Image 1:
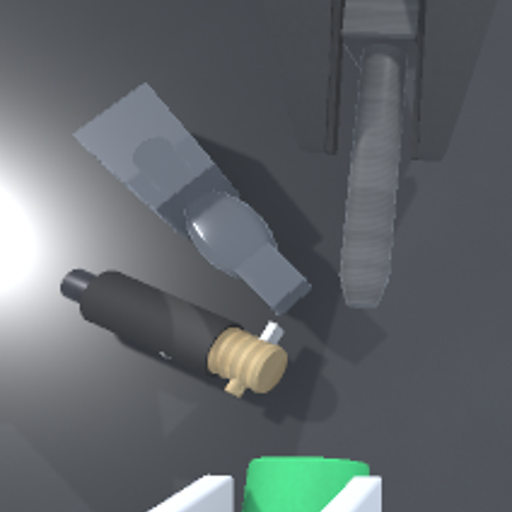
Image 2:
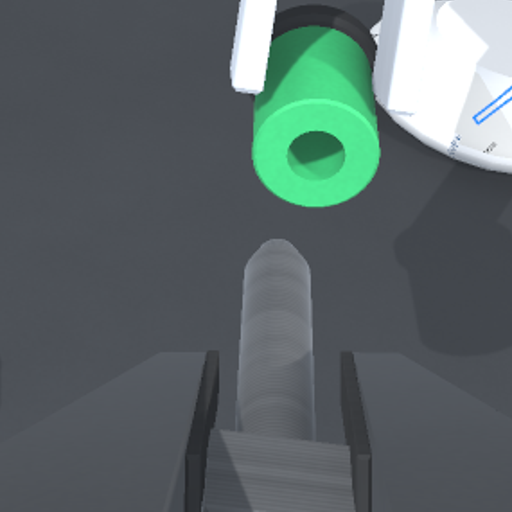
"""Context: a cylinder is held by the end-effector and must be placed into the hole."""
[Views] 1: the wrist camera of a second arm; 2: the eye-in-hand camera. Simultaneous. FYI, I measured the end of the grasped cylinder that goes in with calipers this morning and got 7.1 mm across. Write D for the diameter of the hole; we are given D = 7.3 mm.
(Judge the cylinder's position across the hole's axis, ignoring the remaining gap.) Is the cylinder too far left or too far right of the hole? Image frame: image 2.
left
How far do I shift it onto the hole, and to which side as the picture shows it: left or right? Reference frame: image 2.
4.6 mm to the right
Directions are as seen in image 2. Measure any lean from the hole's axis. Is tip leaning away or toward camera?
away
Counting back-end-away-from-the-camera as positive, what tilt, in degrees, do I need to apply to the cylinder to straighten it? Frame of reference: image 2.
7 degrees
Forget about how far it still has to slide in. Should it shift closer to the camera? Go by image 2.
No
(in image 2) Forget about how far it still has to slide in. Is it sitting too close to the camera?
Yes
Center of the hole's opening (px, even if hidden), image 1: (310, 463)
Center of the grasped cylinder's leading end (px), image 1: (361, 306)
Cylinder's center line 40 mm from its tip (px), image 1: (385, 53)
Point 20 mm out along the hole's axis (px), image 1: (328, 321)
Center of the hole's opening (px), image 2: (316, 155)
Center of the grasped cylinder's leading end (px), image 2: (277, 256)
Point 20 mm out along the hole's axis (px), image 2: (319, 251)
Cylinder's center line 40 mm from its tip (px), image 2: (274, 495)
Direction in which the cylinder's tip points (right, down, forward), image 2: [-0.01, -0.33, 0.95]
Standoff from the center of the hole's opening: 22.3 mm
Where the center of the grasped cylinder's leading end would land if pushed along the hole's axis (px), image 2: (278, 149)
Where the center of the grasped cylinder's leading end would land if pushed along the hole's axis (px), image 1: (344, 463)
